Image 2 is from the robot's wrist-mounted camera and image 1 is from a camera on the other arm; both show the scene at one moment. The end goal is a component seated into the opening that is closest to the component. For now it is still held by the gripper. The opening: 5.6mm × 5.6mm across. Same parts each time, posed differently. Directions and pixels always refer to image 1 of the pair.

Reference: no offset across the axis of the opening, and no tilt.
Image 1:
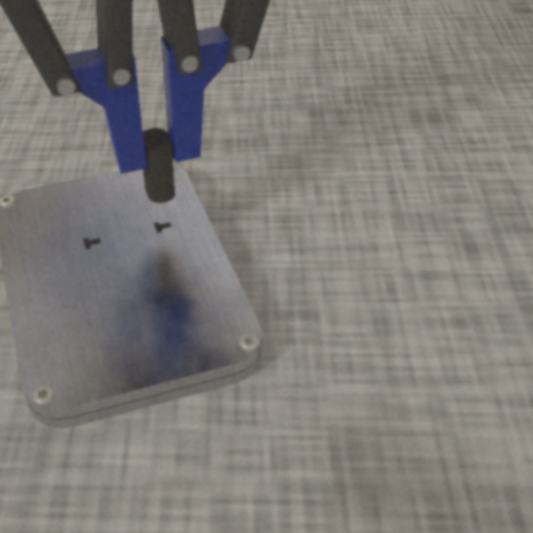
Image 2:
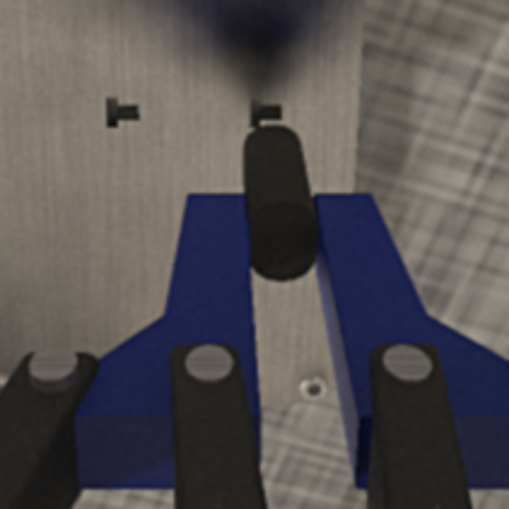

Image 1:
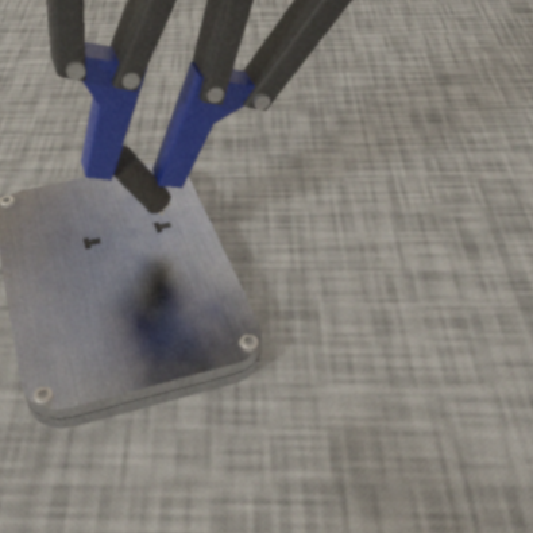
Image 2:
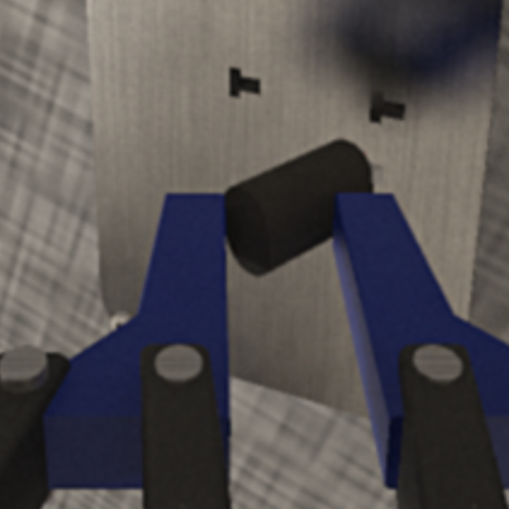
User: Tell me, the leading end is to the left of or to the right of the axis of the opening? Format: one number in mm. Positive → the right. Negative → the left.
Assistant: 1.1
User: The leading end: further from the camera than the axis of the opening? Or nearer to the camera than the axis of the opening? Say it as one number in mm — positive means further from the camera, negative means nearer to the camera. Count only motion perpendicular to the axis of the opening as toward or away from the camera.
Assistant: -4.1
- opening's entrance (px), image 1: (163, 226)

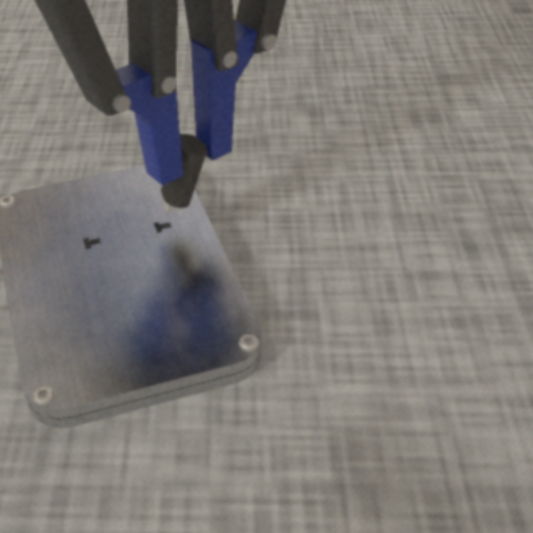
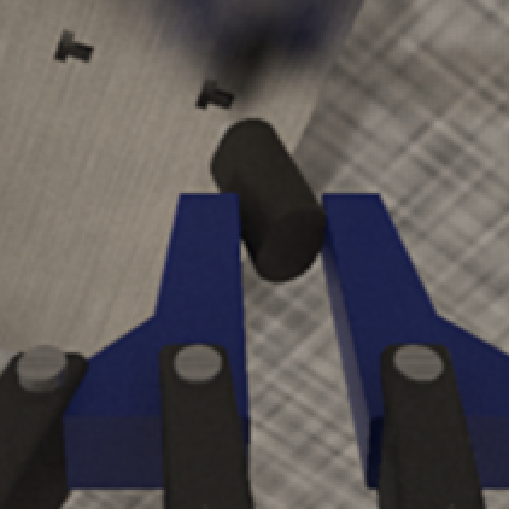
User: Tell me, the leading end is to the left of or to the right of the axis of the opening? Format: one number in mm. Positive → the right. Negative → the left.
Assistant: 3.3
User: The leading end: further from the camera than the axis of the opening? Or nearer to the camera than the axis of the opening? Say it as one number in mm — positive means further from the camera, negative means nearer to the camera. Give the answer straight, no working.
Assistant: -0.4
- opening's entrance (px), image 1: (163, 226)

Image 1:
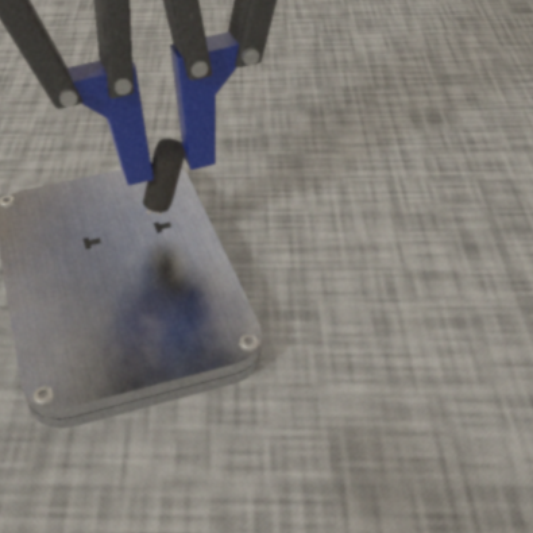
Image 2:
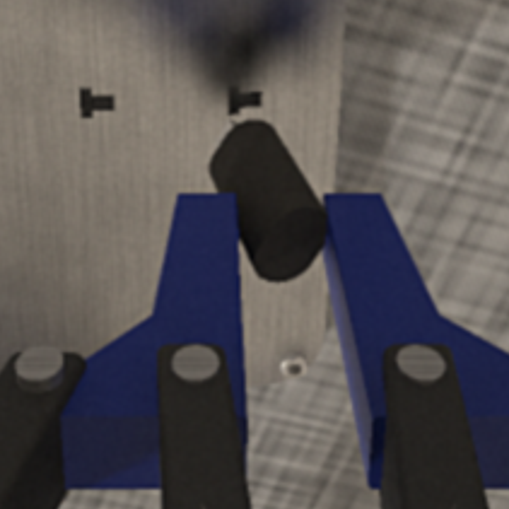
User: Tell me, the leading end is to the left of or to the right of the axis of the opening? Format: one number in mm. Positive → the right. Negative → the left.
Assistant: -2.1
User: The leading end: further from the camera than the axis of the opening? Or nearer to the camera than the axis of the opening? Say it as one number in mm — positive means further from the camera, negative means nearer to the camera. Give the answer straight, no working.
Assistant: -1.8
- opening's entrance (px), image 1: (163, 226)
